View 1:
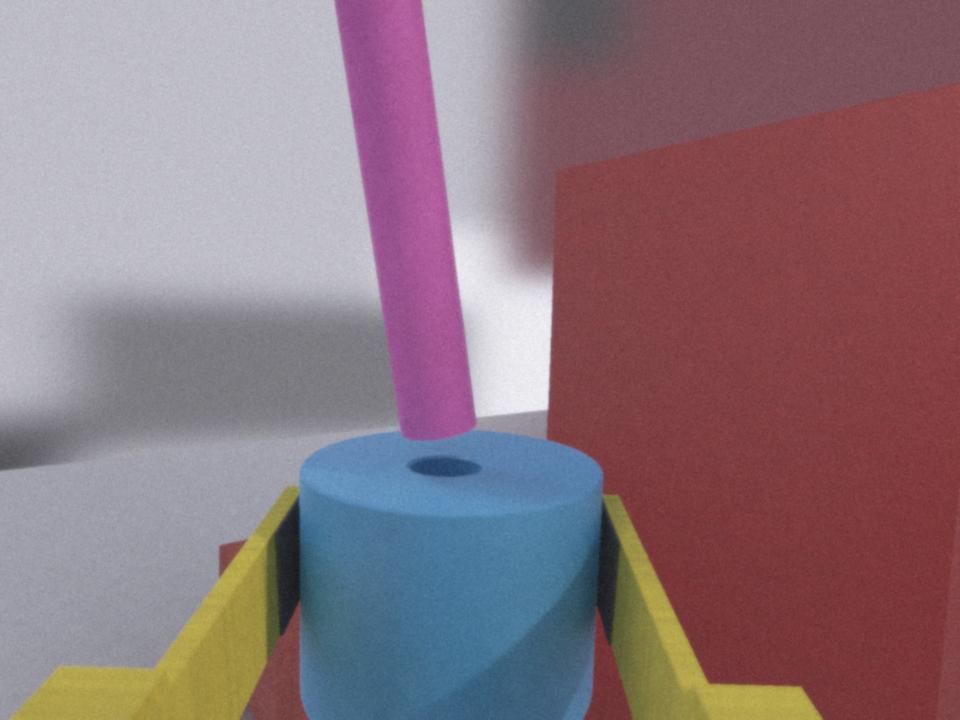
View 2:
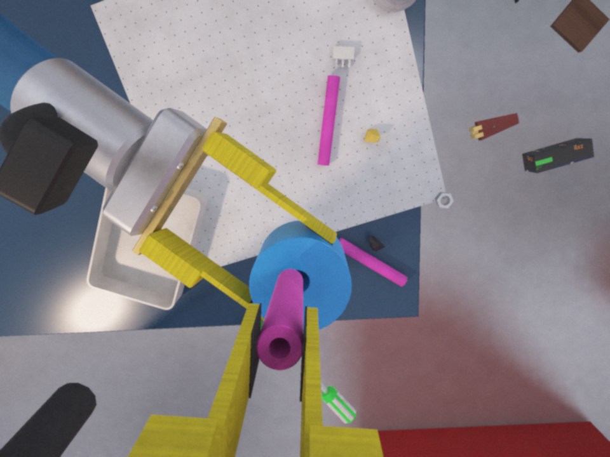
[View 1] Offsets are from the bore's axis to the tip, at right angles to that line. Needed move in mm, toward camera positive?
-5.4 mm

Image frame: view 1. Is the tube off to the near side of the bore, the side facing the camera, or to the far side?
near

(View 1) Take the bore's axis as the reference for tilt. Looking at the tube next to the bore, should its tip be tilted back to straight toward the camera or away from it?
Its tip should be tilted back toward the camera.

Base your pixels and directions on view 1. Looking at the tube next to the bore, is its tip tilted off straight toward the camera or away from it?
Its tip is tilted off away from the camera.

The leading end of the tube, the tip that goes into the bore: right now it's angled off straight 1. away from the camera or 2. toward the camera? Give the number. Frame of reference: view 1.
1

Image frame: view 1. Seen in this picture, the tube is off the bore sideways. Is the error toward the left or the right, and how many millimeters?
Toward the left, 1.6 mm

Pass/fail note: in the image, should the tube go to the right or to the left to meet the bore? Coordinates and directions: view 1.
To the right

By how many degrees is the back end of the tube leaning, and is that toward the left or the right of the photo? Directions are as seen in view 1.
9.0°, toward the left.

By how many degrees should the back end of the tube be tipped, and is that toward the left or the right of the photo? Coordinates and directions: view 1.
9.0°, toward the right.

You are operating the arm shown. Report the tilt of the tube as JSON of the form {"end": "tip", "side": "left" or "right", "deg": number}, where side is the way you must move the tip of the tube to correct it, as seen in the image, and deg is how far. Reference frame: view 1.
{"end": "tip", "side": "left", "deg": 9.0}
